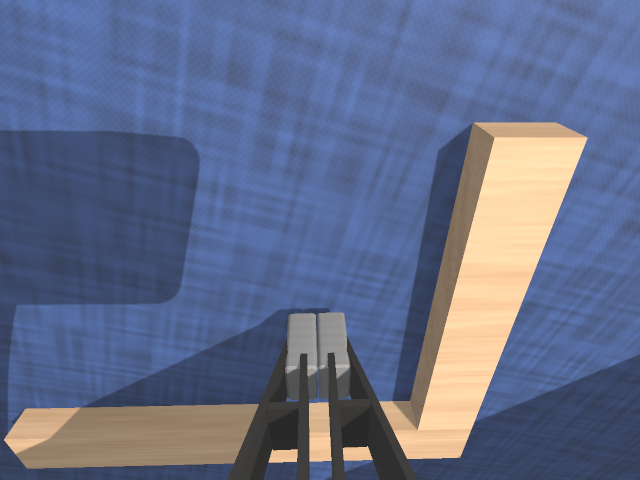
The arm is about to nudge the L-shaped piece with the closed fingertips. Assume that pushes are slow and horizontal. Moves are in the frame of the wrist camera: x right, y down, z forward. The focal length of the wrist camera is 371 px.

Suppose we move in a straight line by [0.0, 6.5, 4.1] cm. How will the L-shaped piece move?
It slides along with almost no turn.

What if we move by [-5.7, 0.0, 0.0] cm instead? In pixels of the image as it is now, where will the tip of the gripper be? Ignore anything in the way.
[110, 328]
